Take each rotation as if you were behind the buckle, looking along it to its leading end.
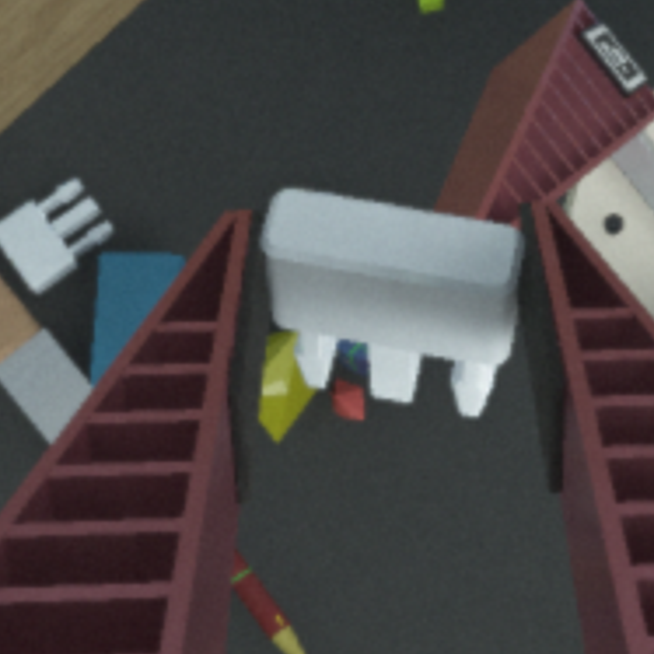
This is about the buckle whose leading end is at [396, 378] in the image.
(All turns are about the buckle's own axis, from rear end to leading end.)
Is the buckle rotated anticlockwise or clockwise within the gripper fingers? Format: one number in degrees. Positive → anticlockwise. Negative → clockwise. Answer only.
-14
